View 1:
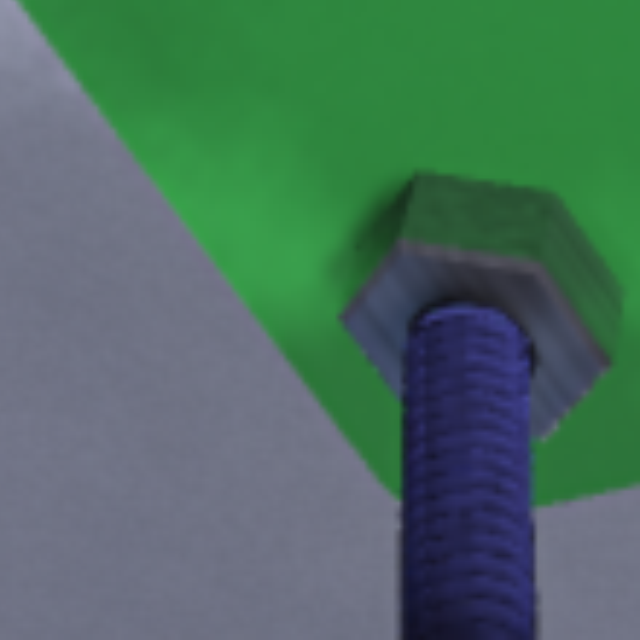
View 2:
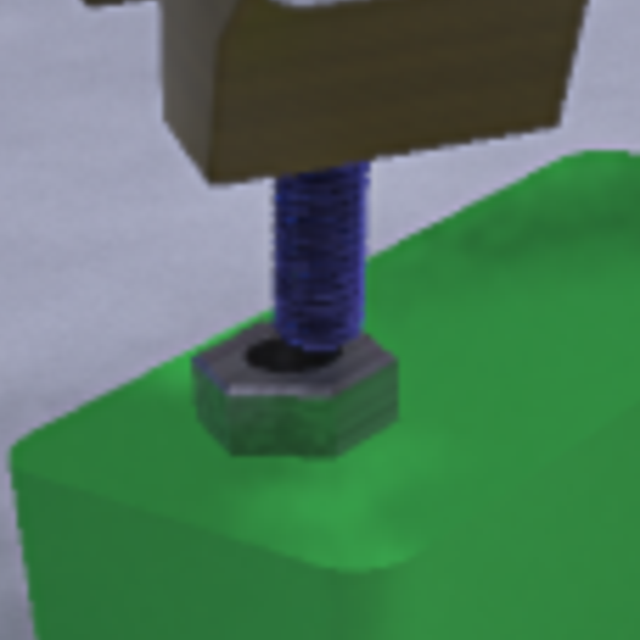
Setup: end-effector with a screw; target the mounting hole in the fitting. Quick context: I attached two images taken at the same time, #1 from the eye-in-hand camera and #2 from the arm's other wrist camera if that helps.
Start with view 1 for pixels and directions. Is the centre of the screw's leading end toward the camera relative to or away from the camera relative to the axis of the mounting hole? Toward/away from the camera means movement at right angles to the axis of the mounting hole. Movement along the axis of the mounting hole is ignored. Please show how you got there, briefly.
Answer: View 1: tip at (465, 347), mounting hole at (471, 347)
View 2: tip at (318, 325), mounting hole at (293, 353)
Let g be the gap along the axis, d the offset away from view 1's camera, and s the offset to the right in view 1
s ≈ -0.3 mm
In view 1 it looks 0.1 mm out along the axis: 0.78 g + 0.63 d = 0.1
In view 2 it looks 1.7 mm across the axis (right is positive): -0.99 d + 0.16 s = 1.7
Solving: g = 1.6 mm, d = -1.8 mm
So: Toward
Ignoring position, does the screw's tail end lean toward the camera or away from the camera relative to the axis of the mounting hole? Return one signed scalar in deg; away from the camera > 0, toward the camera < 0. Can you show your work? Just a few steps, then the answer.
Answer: If it were straight, the screw would be seen about 51° from end-on
It's seen about 50° from end-on
Its tail end leans 51 - 50 = 1° toward the camera, so its tip points away from the camera
So: -1
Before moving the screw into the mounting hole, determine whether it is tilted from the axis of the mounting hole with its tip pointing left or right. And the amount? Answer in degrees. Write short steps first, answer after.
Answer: Tip at (465, 347)
10 mm back along its center line: (467, 548)
If it were straight, that would be at (421, 543)
The difference has a component of 46.3 px right
At about 23.74 px/mm, that's 46.3 / 23.74 = 2.0 mm
Its tail end leans asin(2.0 / 10) = 12° that way, so its tip points left
So: 12 deg left
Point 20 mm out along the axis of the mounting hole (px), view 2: (272, 39)
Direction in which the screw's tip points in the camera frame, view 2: [-0.02, 0.71, 0.70]
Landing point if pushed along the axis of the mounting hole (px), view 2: (319, 348)
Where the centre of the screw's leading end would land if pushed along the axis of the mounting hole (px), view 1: (471, 319)
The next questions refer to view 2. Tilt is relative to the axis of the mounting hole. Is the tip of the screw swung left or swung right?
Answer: It's swung left.
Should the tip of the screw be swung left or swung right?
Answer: It should be swung right.
